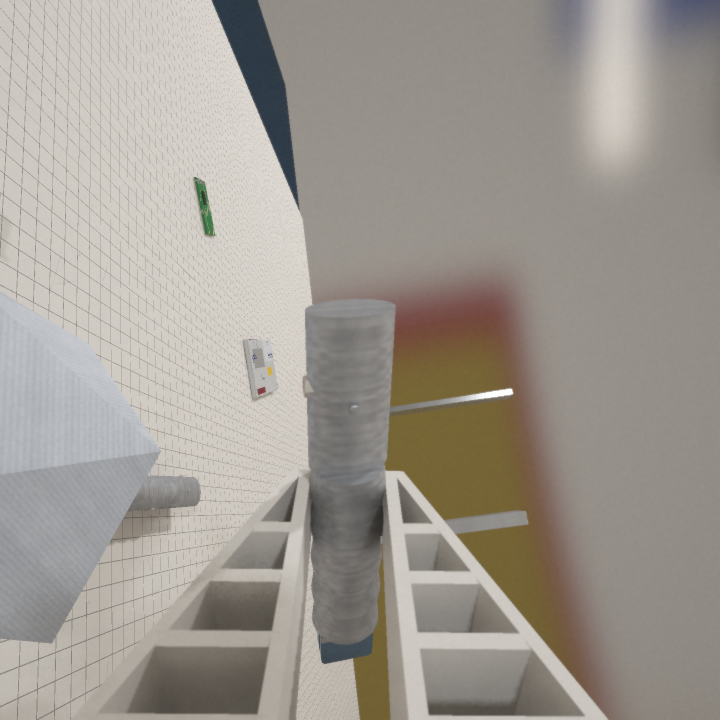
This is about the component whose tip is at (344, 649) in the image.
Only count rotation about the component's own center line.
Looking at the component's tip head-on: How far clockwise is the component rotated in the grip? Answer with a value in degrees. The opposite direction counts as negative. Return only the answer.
+13

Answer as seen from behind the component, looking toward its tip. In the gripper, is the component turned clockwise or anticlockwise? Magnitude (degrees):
anticlockwise, 13 degrees
